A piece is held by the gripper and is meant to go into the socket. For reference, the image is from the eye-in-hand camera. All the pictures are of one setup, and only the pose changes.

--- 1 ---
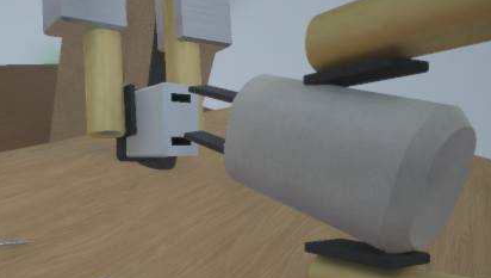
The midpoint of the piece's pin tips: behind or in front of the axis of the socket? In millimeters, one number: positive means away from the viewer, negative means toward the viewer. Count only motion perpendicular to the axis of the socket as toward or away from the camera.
-2.3

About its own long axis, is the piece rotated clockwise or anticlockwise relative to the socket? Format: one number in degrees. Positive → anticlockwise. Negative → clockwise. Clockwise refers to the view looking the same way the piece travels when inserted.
8

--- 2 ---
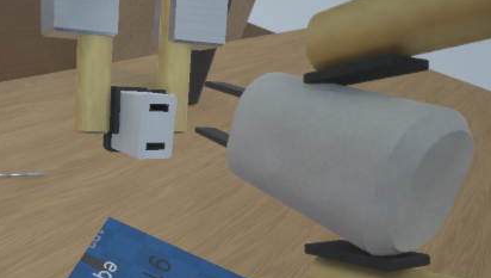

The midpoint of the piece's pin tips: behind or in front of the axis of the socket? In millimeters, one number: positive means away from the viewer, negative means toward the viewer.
0.2

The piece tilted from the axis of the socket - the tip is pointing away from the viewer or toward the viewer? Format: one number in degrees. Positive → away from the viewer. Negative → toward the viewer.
1

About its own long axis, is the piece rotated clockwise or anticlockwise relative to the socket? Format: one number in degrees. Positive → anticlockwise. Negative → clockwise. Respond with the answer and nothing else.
-1

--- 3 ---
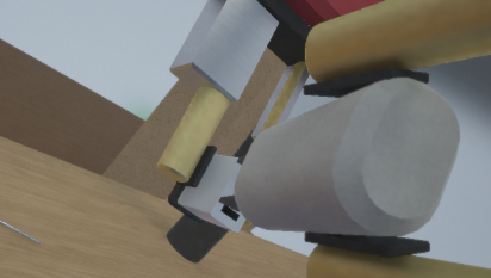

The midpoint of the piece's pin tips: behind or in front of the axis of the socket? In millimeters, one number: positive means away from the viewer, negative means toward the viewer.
-11.0

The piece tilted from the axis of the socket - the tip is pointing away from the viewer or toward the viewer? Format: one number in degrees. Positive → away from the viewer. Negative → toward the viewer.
17

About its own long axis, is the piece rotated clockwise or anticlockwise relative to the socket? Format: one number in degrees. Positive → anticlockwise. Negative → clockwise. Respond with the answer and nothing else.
3

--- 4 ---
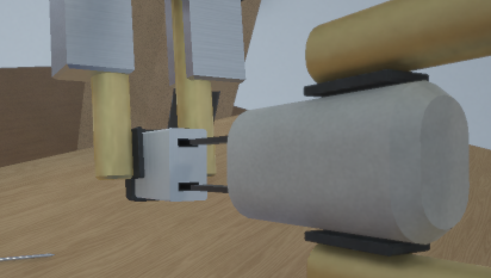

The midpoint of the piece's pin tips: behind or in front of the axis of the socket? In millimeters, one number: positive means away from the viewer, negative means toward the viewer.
0.0

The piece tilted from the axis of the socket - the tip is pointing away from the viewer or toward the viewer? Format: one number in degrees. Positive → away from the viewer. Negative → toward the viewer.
0

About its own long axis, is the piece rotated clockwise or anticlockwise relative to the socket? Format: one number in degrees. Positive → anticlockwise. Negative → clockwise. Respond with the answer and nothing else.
0

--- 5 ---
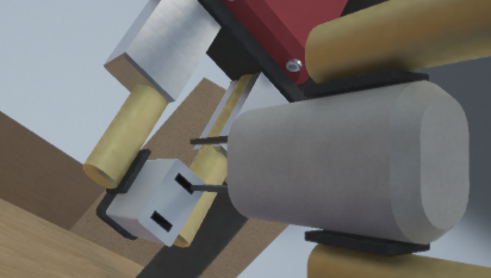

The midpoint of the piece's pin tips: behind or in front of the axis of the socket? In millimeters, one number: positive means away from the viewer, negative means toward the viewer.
7.5

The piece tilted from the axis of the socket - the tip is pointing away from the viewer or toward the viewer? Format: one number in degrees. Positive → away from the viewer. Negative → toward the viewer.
0

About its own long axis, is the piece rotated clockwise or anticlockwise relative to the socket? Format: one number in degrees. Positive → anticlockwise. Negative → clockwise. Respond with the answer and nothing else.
38

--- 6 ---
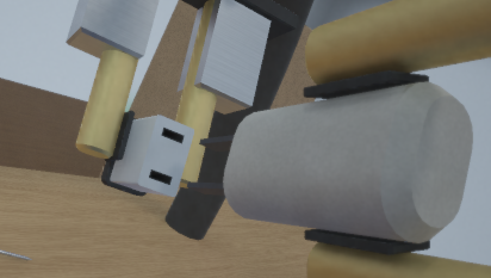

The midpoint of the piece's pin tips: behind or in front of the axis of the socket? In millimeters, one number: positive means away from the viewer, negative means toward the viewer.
7.8

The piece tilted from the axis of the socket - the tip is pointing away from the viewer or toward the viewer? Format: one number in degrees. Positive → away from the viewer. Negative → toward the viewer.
-1

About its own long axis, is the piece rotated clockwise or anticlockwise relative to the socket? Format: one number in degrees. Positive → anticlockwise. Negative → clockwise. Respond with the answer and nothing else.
-2
